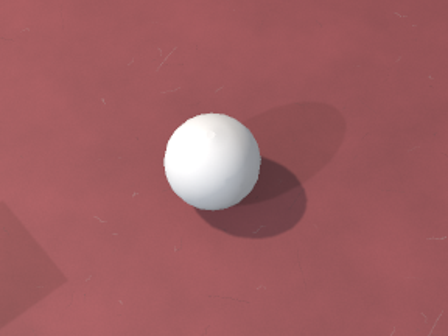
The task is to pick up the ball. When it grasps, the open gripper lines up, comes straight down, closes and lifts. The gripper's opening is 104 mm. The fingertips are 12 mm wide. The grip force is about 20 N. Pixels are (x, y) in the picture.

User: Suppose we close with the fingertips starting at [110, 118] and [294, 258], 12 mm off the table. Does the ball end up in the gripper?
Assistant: Yes.
